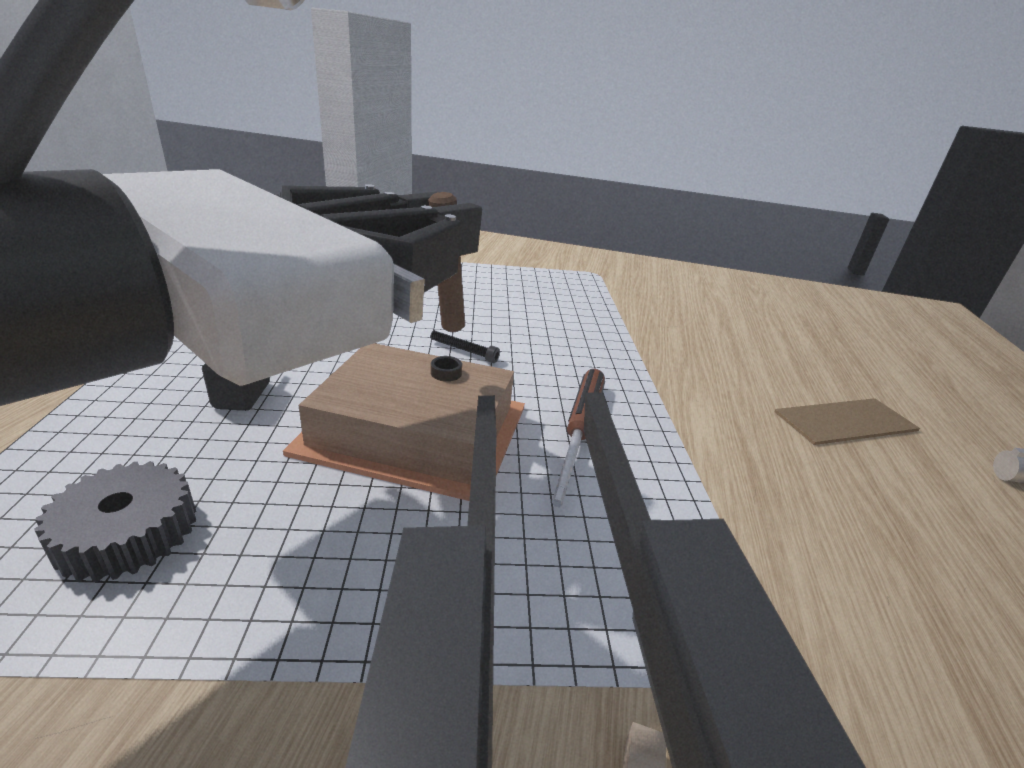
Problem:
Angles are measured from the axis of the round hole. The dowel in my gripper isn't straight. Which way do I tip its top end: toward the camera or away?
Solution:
Away from the camera.
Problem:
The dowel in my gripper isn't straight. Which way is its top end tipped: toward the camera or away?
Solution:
Toward the camera.
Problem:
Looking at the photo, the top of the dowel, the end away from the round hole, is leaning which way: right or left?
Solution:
left
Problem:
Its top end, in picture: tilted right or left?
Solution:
left
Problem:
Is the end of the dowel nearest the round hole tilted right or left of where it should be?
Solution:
right
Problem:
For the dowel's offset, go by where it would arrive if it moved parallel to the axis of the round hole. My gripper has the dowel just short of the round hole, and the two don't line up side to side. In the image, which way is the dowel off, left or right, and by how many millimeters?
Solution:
Right, 3 mm
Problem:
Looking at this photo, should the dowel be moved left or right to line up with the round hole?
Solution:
It should be moved left.
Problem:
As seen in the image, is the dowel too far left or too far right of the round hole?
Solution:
Too far right
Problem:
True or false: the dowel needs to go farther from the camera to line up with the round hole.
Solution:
True
